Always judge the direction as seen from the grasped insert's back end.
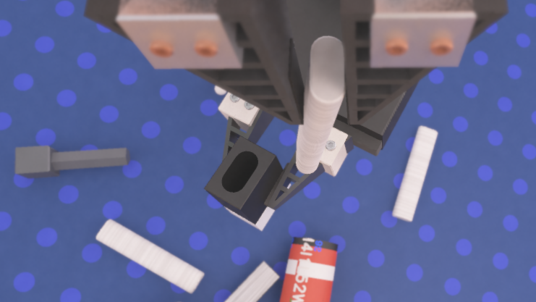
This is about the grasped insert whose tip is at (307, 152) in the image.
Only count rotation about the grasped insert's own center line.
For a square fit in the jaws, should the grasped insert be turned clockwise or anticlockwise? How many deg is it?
0°
